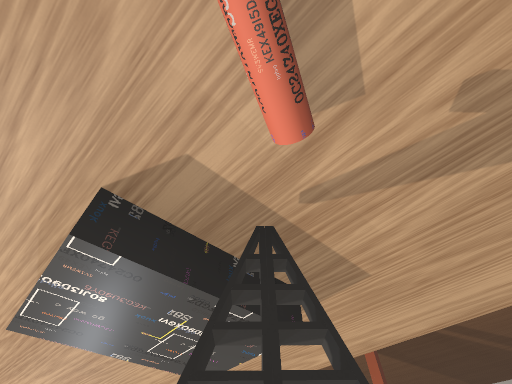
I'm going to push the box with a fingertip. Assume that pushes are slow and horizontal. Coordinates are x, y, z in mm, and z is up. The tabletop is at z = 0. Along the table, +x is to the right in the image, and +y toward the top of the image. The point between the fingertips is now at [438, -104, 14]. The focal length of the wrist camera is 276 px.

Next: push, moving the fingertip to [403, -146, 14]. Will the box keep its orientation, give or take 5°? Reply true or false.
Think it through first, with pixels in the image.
The push goes from [264, 231] to [198, 284].
In the image, it goes mostly left.
The center of mass is at [164, 307].
The push's line passes through the center of mass.
Pushing left, through the center of mass, slides it with almost no turn.
Answer: true

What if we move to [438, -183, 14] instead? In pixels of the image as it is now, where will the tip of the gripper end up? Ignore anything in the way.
[262, 316]

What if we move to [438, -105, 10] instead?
[263, 226]

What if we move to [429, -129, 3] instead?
[245, 248]

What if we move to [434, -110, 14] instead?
[255, 241]
